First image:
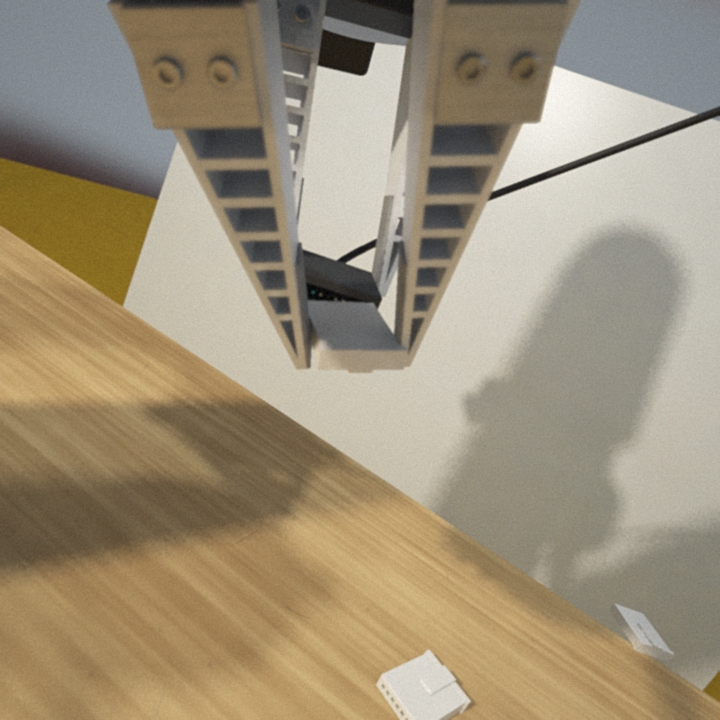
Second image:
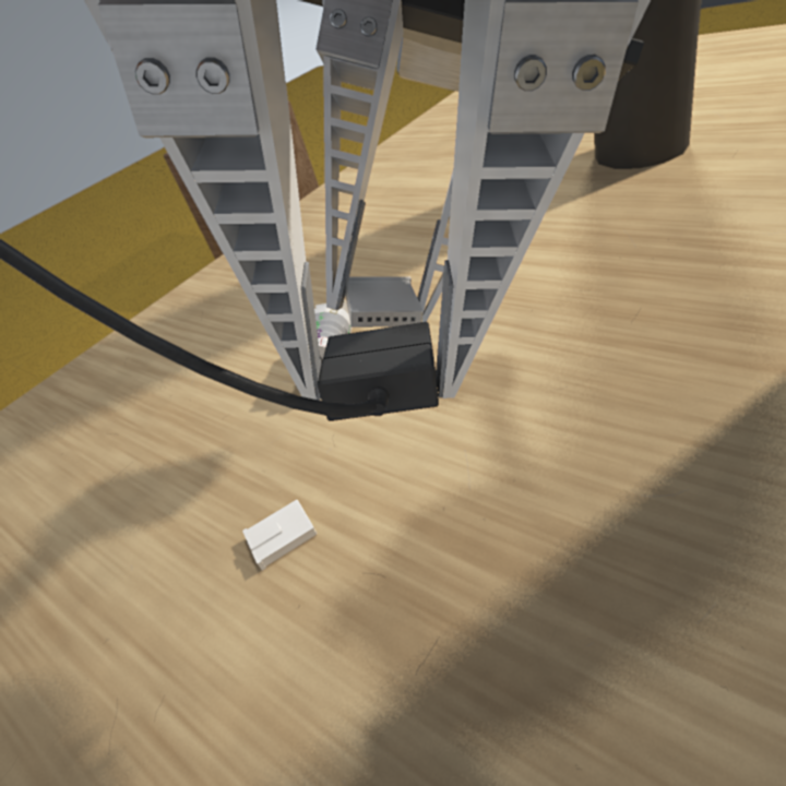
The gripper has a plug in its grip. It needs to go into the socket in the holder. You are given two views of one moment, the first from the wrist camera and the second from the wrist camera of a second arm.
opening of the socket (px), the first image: (336, 301)
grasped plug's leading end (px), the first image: (337, 309)
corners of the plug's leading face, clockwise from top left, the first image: (303, 299), (372, 302), (369, 318), (301, 316)
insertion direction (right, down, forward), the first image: [-0.13, -0.48, 0.87]
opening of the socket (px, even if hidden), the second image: (381, 347)
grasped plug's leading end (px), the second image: (387, 319)
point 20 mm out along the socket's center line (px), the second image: (383, 316)
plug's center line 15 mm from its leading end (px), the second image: (381, 299)
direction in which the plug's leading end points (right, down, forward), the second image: [0.13, 0.51, -0.85]
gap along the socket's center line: 12 mm
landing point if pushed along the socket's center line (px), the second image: (386, 339)
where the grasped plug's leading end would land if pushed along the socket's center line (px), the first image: (333, 293)

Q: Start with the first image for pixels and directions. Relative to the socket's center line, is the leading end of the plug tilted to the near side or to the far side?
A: near side

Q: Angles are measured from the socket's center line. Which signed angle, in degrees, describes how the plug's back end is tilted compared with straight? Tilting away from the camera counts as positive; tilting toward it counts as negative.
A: +5°

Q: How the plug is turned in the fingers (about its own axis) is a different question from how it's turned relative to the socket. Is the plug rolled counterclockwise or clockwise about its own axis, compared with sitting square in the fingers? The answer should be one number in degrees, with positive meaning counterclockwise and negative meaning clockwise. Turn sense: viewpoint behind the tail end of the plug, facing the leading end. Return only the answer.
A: -10

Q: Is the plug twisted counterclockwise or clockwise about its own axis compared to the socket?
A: counterclockwise

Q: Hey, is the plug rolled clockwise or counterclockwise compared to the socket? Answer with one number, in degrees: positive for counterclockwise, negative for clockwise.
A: +13

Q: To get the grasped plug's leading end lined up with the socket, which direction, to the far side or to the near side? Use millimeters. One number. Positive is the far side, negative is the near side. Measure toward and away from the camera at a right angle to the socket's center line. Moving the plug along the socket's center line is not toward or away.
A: +3

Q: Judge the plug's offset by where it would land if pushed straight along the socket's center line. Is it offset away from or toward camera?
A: Toward

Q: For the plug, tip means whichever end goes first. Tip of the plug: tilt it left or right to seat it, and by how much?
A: Right by 7°

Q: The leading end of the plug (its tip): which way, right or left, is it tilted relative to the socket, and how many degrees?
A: Left, 7°

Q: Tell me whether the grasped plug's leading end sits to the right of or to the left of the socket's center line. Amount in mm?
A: 0 mm

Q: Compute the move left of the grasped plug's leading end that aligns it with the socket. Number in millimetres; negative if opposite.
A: 0

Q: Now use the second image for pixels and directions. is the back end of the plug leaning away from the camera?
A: yes

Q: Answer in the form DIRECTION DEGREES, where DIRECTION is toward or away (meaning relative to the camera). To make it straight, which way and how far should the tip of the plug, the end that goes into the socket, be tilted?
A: away 2
